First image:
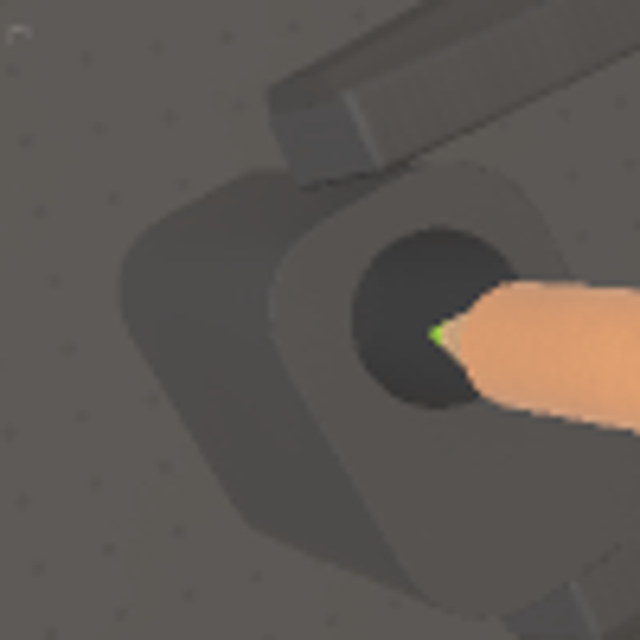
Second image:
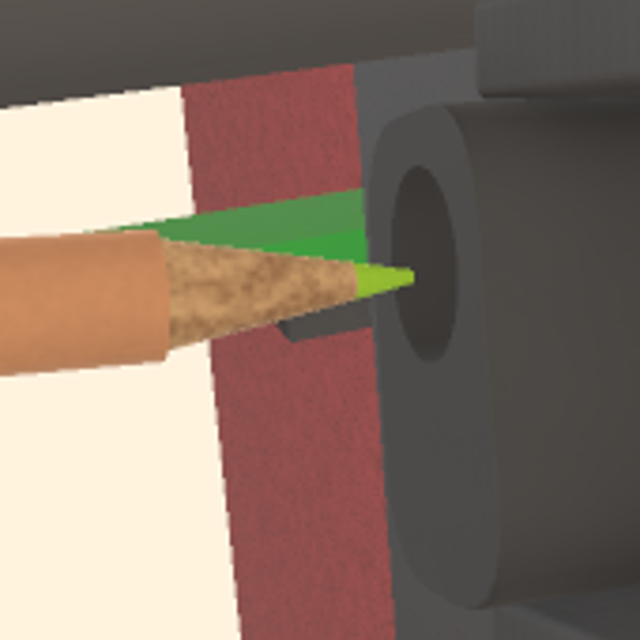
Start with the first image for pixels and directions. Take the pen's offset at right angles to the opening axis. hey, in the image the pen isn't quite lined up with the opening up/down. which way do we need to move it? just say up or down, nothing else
up
